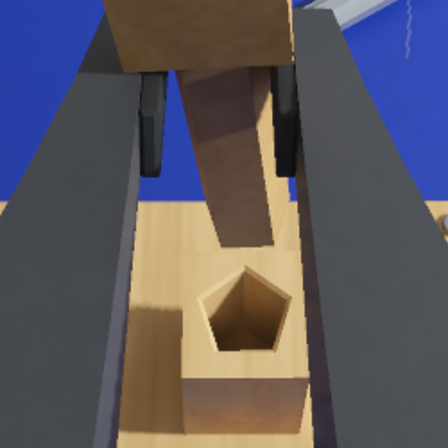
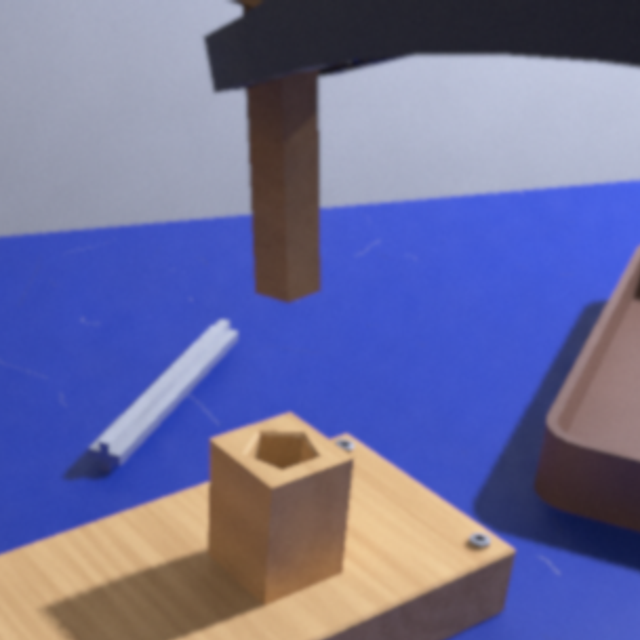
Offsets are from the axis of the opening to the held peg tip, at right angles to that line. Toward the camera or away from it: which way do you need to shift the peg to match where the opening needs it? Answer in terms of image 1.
Toward

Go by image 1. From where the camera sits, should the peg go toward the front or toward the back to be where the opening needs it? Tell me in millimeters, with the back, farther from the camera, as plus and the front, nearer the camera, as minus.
-0.6 mm

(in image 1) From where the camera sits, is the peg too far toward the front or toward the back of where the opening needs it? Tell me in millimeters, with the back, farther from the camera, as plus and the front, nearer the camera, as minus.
+0.6 mm

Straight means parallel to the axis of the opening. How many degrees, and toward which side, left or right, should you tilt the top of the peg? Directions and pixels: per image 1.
6 degrees, right

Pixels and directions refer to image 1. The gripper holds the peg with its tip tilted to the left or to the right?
The tip is tilted to the right.

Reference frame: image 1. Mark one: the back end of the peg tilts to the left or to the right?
left
